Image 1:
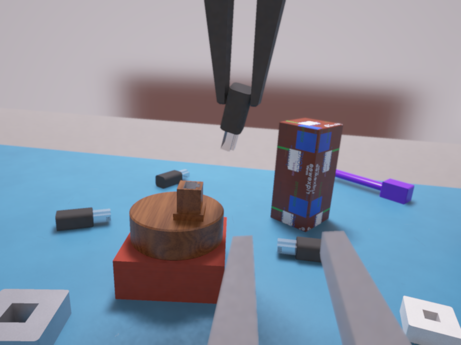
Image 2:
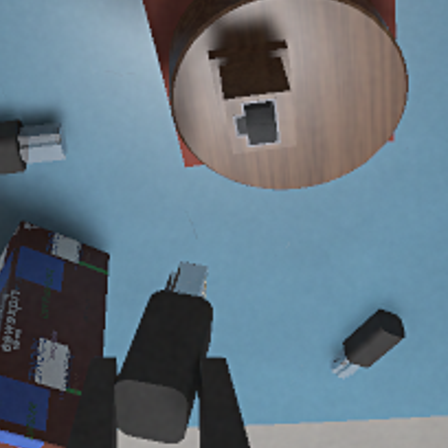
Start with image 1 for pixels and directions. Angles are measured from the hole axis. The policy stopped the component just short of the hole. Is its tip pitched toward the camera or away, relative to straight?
Its tip is pitched away from the camera.
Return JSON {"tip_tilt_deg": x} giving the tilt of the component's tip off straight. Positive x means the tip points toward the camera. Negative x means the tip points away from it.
{"tip_tilt_deg": -15.1}
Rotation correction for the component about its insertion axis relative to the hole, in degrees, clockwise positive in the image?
-12.3
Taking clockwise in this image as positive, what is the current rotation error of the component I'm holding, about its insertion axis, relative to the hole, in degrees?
+12.3°
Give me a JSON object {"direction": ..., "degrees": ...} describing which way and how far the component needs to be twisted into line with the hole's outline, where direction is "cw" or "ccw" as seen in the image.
{"direction": "ccw", "degrees": 12.3}
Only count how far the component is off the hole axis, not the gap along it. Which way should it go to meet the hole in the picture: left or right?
Left
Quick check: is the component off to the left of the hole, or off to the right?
It's off to the right.
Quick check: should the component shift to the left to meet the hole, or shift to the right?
It should shift to the left.
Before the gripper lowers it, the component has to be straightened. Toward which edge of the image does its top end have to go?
Left
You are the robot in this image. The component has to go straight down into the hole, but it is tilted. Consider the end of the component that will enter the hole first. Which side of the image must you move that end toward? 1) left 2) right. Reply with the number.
2
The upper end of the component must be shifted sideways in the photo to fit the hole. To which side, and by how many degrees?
Left, 9.7°
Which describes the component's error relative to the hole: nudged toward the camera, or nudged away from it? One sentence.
It's nudged away from the camera.
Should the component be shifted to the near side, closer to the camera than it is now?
Yes
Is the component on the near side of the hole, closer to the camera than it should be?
No
